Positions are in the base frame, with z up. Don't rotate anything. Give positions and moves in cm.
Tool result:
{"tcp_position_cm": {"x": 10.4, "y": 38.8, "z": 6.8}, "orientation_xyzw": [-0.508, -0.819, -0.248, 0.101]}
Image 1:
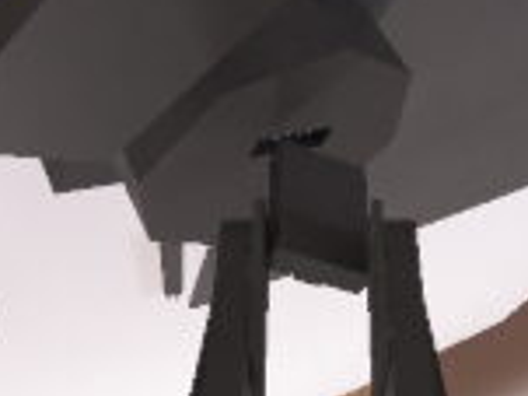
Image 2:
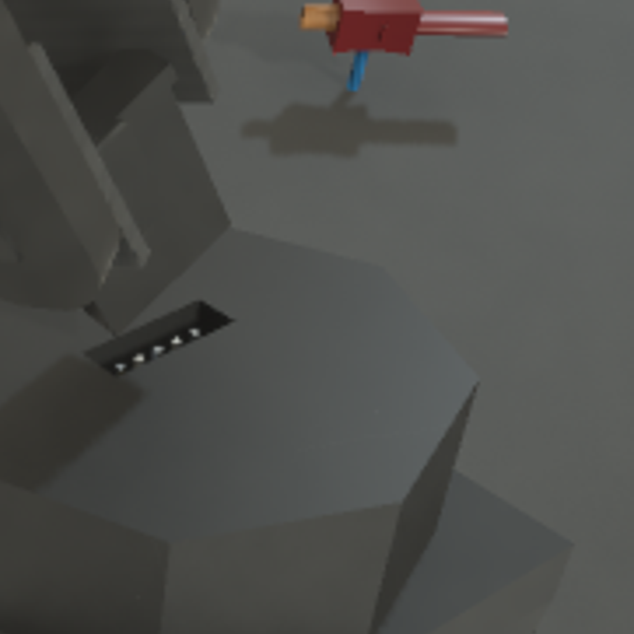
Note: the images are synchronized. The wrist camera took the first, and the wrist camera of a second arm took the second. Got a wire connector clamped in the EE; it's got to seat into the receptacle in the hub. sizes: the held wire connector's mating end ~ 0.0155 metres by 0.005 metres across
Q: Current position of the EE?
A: {"x": 10.4, "y": 38.8, "z": 6.8}
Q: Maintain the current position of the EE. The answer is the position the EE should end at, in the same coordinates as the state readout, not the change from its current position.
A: {"x": 10.4, "y": 38.8, "z": 6.8}
